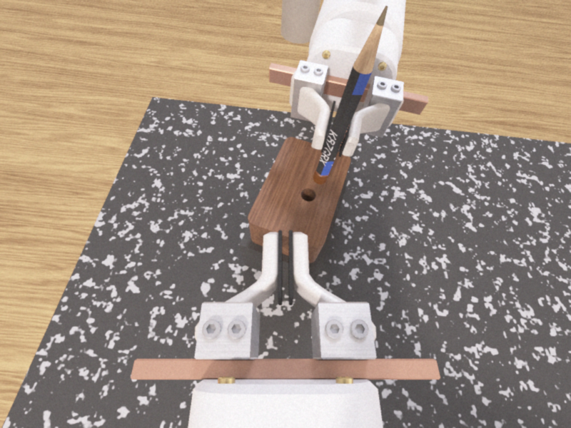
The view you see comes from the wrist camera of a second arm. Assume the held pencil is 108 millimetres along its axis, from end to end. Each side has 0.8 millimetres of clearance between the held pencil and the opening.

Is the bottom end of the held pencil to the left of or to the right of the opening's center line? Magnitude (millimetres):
4.7 mm right
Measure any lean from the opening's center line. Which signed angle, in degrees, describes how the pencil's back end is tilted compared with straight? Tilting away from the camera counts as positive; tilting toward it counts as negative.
+1.8°
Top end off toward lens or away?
away
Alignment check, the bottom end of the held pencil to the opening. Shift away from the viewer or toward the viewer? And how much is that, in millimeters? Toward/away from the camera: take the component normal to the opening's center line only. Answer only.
4.1 mm toward
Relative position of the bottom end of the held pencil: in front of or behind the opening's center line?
Behind
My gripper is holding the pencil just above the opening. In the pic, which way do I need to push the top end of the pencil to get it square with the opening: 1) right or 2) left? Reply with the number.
2
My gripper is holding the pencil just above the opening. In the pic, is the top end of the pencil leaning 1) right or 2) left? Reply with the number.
1
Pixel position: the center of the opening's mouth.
[308, 194]
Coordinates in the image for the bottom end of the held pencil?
[319, 179]
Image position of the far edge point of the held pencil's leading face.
[320, 175]
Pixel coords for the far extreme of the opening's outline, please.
[310, 188]
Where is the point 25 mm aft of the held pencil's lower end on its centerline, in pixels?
[328, 156]
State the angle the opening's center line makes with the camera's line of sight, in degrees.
31.9
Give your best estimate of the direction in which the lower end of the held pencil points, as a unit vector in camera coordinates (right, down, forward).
[-0.11, 0.46, 0.88]
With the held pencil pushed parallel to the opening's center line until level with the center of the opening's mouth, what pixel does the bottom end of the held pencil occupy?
[315, 192]
